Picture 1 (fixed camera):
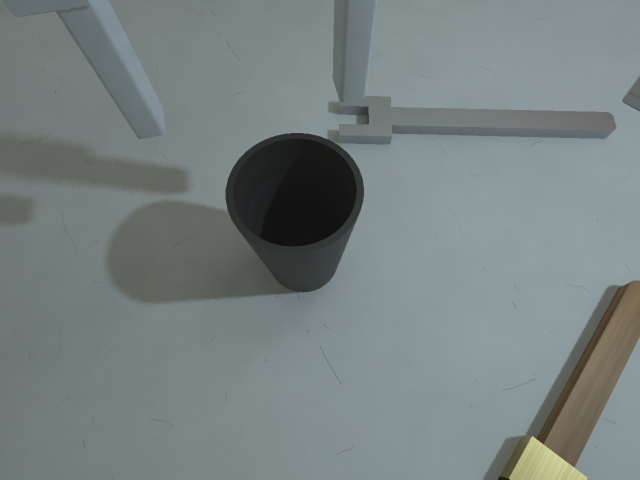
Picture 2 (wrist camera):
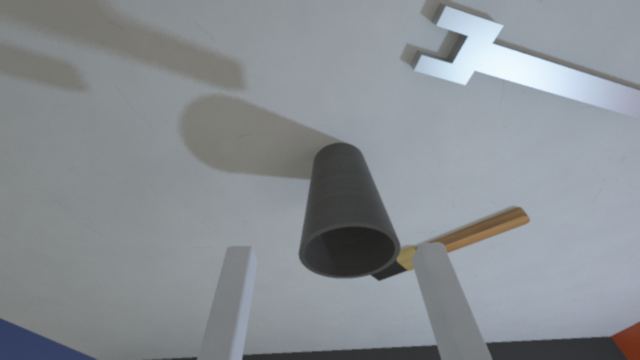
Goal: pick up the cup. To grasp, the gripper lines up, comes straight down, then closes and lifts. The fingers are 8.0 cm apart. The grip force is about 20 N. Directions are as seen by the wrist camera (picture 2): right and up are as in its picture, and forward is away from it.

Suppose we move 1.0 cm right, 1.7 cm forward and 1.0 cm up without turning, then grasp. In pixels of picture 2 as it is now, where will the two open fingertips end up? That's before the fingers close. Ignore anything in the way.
(281, 228) and (421, 226)

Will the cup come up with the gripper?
No.
